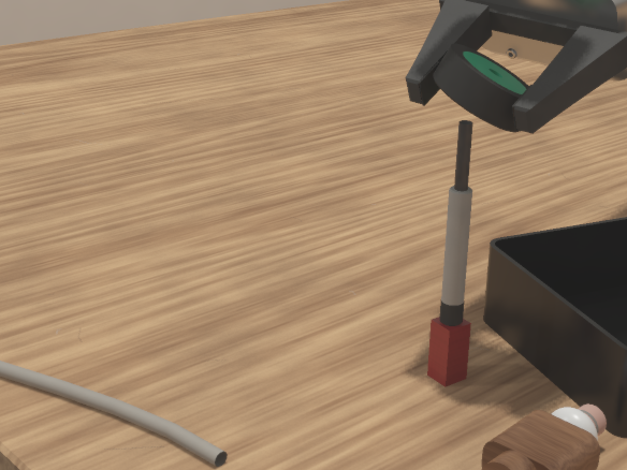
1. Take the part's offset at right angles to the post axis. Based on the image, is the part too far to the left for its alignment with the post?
No
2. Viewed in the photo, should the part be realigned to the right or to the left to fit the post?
Left
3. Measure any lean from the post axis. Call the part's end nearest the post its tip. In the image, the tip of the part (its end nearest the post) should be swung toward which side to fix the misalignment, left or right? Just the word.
right
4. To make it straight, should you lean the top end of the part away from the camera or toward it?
toward
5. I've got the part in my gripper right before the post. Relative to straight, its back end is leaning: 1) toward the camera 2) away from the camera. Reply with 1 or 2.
2
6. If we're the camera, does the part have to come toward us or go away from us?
away from us
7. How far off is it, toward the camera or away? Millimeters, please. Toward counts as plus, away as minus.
+3 mm
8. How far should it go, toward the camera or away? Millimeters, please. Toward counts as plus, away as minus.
-3 mm
